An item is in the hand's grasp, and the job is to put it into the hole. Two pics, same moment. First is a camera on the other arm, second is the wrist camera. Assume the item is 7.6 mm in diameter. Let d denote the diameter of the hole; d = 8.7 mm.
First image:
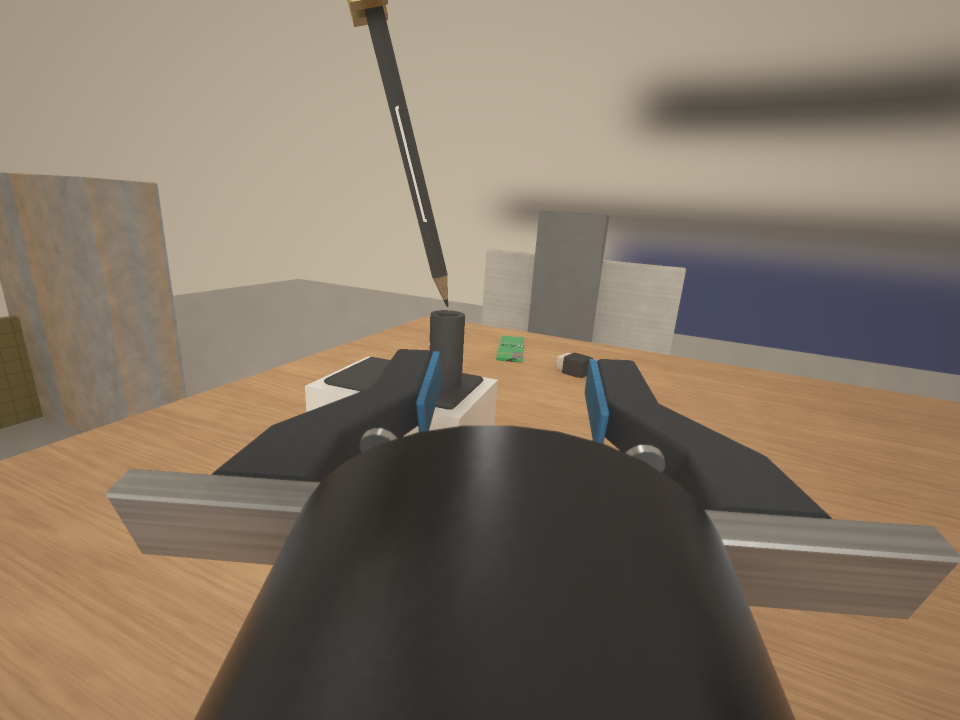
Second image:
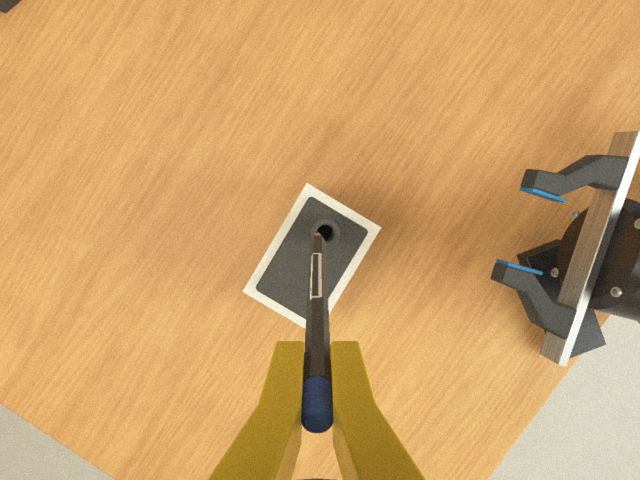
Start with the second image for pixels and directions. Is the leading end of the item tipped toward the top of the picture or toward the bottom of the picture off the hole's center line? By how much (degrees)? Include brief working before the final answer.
Leading end at [317, 232]
50 mm back along its center line: [317, 272]
If it were straight, that would be at [317, 238]
The difference has a component of 34.8 px toward the bottom of the picture
At about 2.51 px/mm, that's 34.8 / 2.51 = 13.9 mm
Its back end leans asin(13.9 / 50) = 16° that way, so its leading end points toward the top of the picture
=> Up, 16 degrees
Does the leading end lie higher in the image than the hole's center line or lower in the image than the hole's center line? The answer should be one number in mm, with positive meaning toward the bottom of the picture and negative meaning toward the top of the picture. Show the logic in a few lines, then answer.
Leading end at [317, 232], hole at [325, 233]
Gap along the axis ≈ 2.3 mm
Pushed straight in, it lands at [317, 232]
Its miss has a component of 0.4 px toward the top of the picture
Scale that way ≈ 1.99 px/mm
Offset = 0.4 / 1.99 = 0.2 mm
=> -0.2
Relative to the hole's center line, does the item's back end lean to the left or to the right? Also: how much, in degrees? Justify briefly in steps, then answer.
Leading end at [317, 232]
50 mm back along its center line: [317, 272]
If it were straight, that would be at [317, 238]
The difference has a component of 0.5 px to the right
At about 2.51 px/mm, that's 0.5 / 2.51 = 0.2 mm
Its back end leans asin(0.2 / 50) = 0° that way
=> 0 degrees
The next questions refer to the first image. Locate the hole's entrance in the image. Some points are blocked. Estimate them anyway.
[447, 313]
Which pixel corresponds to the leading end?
[447, 306]
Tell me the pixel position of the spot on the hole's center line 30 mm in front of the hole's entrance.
[450, 242]
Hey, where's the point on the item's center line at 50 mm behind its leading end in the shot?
[417, 187]
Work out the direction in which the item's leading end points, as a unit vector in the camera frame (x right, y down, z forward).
[0.21, 0.91, 0.35]
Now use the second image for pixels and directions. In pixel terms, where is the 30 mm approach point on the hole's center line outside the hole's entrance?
[325, 236]
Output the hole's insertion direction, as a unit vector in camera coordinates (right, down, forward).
[0.00, -0.06, 1.00]
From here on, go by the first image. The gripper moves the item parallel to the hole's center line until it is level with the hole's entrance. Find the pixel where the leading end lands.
[447, 311]
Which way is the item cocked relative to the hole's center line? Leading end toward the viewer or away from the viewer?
Away
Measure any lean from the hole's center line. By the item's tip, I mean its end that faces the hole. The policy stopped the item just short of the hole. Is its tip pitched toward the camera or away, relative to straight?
Its tip is pitched away from the camera.
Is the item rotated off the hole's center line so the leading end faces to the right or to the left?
Right
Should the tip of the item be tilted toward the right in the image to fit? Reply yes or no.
no
